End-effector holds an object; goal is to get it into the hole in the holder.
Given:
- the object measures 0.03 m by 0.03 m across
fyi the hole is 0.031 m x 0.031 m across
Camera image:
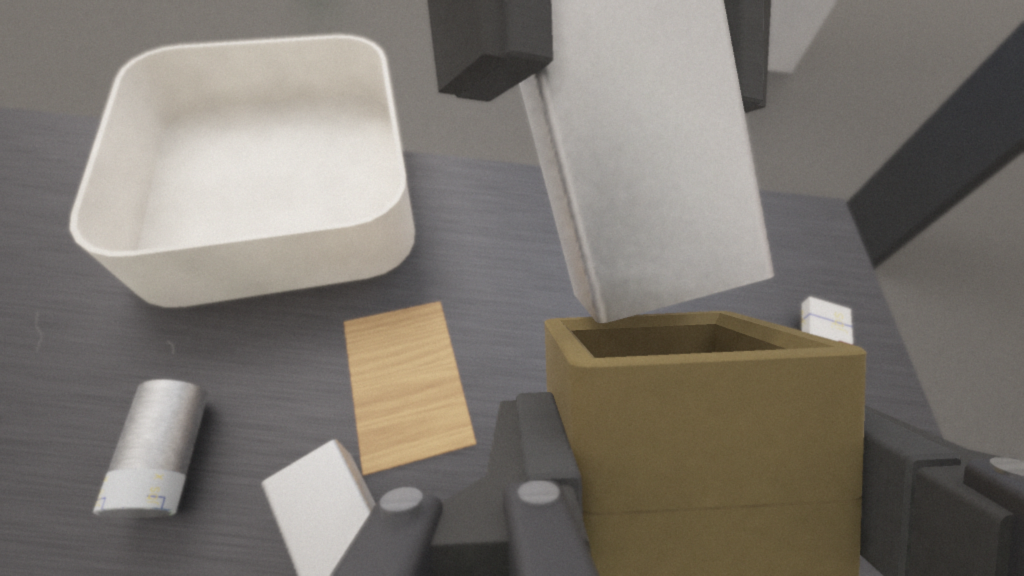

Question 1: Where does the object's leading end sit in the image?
[658, 285]

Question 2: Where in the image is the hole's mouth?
[669, 330]

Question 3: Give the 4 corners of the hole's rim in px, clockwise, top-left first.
[570, 321], [715, 314], [812, 344], [603, 354]

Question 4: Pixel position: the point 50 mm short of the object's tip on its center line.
[596, 15]

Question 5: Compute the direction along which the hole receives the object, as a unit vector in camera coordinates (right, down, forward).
[0.04, 0.99, 0.09]

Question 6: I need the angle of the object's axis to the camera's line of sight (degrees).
77 degrees

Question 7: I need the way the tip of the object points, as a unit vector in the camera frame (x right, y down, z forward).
[0.27, 0.95, 0.17]

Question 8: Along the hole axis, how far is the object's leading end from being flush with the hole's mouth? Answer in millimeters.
7.5 mm

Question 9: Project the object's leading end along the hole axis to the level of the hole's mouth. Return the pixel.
[659, 324]

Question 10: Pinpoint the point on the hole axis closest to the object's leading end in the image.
[669, 289]

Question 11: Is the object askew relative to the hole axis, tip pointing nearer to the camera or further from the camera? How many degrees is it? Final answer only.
Further, 8 degrees

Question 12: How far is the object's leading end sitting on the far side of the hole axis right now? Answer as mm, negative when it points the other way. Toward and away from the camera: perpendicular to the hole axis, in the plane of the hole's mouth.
7.0

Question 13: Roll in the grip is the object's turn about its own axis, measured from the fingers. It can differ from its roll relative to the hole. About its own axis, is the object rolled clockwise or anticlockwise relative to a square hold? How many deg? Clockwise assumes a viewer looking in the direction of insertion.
Clockwise, 31 degrees

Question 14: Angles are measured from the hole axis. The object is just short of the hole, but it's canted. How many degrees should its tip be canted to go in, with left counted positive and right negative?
+11°

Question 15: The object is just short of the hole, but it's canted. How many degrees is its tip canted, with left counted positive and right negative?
-11°

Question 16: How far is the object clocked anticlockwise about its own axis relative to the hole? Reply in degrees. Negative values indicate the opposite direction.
-2
